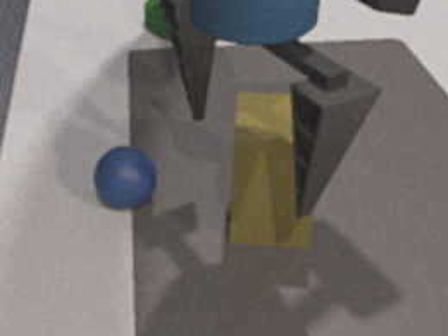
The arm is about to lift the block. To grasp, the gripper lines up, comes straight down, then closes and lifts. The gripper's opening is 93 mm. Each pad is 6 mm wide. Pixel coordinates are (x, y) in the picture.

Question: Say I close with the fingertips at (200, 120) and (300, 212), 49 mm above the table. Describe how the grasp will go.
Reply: It slips out as the fingers close.
